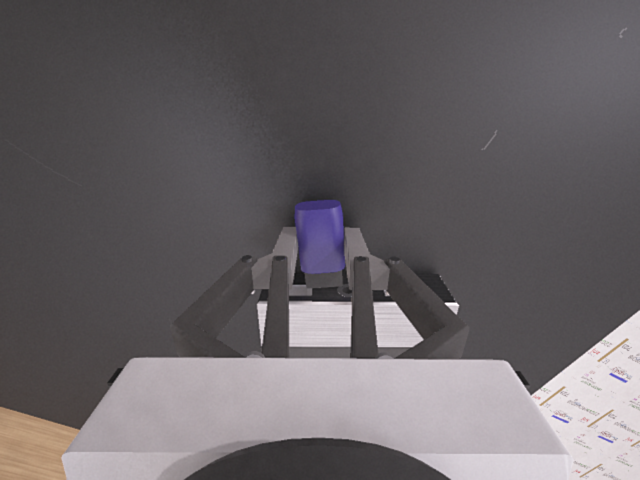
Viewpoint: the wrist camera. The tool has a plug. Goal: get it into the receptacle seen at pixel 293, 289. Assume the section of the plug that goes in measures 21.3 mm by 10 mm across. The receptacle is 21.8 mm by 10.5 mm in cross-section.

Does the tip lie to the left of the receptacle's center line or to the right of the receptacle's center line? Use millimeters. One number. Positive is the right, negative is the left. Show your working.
Tip at x=324, y=282, receptacle at x=293, y=289
Gap along the axis ≈ 1.1 mm
Pushed straight in, it lands at x=324, y=284
Its miss has a component of 31.3 px to the right
Scale that way ≈ 1.69 px/mm
Offset = 31.3 / 1.69 = 18.5 mm
So: 18.5

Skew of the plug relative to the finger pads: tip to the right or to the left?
right

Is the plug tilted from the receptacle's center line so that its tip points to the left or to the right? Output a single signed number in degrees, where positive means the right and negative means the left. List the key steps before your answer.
Tip at x=324, y=282
30 mm back along its center line: x=320, y=237
If it were straight, that would be at x=325, y=237
The difference has a component of 4.8 px to the left
At about 1.8 px/mm, that's 4.8 / 1.8 = 2.7 mm
Its tail end leans asin(2.7 / 30) = 5° that way, so its tip points to the right
So: 5

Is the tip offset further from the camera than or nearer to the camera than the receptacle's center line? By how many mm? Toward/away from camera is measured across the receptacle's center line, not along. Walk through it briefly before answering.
Tip at x=324, y=282, receptacle at x=293, y=289
Gap along the axis ≈ 1.1 mm
Pushed straight in, it lands at x=324, y=284
Its miss has a component of 4.9 px further from the camera
Scale that way ≈ 0.97 px/mm
Offset = 4.9 / 0.97 = 5.1 mm
So: further, 5.1 mm

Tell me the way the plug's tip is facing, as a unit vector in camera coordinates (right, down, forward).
[0.08, 0.89, 0.44]

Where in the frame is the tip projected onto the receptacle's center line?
x=293, y=288
